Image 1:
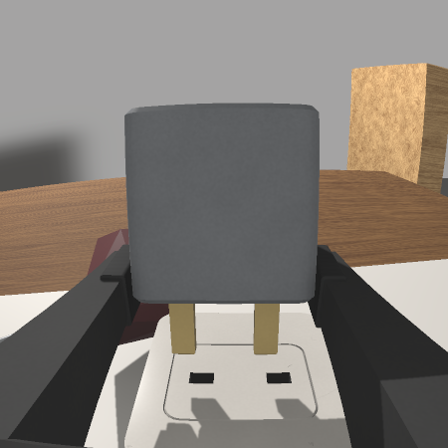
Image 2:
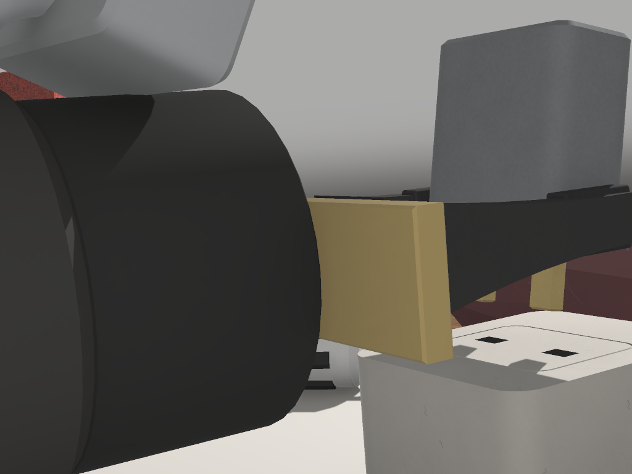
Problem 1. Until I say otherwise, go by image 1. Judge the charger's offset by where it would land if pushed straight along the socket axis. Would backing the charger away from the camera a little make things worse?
Yes
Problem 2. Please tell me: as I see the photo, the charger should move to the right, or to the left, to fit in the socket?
To the right
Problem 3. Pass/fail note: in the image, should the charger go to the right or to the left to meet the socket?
To the right
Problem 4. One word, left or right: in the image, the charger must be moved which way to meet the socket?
right
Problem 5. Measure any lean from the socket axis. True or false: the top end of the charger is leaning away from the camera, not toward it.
True
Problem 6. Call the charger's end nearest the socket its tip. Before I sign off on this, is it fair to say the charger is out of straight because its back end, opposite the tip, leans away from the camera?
Yes
